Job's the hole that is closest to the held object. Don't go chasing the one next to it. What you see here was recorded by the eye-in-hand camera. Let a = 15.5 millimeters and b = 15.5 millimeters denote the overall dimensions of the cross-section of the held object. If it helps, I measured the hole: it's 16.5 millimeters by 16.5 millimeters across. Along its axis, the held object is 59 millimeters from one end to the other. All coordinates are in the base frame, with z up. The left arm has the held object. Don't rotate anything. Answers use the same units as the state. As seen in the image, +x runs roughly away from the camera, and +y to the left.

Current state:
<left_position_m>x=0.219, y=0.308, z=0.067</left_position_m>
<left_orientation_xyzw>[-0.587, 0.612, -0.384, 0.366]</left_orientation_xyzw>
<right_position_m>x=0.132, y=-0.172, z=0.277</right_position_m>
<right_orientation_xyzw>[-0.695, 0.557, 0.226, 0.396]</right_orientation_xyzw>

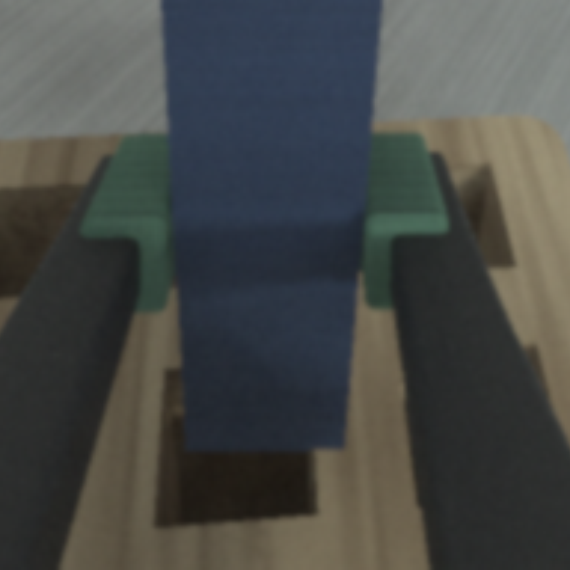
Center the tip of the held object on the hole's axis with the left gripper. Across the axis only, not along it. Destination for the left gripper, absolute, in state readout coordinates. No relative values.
x=0.217, y=0.311, z=0.067
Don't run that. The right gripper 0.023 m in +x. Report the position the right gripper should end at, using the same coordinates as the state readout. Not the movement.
x=0.155, y=-0.172, z=0.277
